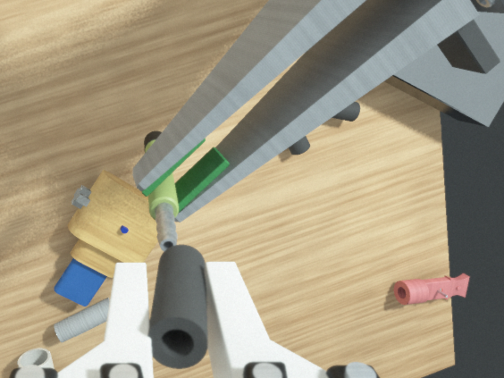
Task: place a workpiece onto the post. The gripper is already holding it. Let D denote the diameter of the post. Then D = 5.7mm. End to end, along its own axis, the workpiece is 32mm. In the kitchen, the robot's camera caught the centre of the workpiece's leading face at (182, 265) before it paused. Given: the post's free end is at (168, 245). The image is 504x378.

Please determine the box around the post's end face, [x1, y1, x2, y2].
[160, 238, 176, 252]
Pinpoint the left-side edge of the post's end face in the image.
(160, 246)
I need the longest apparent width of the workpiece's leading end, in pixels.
47
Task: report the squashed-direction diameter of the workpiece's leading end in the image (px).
41
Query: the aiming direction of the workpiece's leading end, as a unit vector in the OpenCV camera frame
[0.13, -0.33, 0.94]
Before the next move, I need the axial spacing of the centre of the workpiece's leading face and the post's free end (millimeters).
15.5
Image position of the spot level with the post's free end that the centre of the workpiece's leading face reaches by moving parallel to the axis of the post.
(176, 230)
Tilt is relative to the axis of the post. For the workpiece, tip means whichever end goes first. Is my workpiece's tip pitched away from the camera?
Yes.
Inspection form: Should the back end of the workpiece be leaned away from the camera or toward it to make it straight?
The back end should be leaned 10° away from the camera.
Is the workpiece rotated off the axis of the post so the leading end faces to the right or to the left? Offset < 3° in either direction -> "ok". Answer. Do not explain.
Right
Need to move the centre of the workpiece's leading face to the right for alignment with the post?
No
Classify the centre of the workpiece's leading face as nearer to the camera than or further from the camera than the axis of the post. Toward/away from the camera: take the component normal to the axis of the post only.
Nearer
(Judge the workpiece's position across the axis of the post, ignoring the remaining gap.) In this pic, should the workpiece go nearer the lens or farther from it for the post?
Farther
